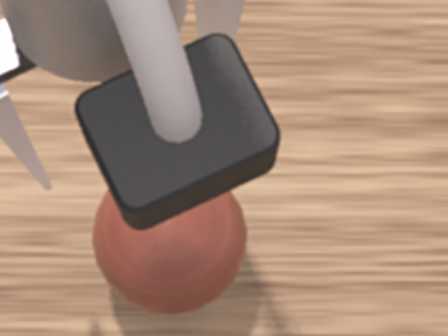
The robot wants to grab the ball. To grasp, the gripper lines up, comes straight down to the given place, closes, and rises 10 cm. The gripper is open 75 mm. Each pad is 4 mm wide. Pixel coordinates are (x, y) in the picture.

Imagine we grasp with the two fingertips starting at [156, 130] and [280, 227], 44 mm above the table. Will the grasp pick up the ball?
No.
